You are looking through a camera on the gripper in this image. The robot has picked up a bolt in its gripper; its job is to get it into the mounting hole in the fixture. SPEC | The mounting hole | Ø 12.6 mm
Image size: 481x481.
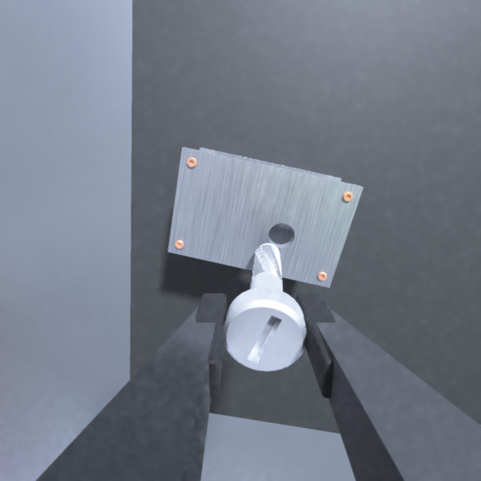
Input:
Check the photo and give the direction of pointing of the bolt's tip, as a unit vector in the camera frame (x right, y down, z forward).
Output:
[0.10, -0.31, 0.94]
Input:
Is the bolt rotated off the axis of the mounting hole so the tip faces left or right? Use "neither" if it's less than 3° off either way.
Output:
neither
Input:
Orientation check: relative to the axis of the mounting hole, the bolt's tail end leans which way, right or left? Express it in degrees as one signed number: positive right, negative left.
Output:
-2
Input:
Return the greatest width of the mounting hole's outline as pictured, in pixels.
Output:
26
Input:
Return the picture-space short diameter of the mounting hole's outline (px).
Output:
25
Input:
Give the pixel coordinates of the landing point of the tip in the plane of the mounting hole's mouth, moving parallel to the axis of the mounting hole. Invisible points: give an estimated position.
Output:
(267, 250)
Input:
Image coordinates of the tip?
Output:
(267, 254)
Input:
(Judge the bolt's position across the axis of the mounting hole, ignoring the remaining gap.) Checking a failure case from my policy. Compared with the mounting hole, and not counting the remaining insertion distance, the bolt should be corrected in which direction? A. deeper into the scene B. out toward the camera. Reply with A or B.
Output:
B
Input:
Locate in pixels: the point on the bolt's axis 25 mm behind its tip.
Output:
(266, 277)
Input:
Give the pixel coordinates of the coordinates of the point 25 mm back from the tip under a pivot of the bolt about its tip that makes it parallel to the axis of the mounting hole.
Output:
(268, 276)
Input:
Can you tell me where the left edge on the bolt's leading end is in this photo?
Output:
(255, 255)
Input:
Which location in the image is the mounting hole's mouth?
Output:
(281, 235)
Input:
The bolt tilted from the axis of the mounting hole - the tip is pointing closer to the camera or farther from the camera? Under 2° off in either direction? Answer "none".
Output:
none
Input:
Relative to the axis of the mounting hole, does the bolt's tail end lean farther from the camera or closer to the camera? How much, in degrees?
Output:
1° farther
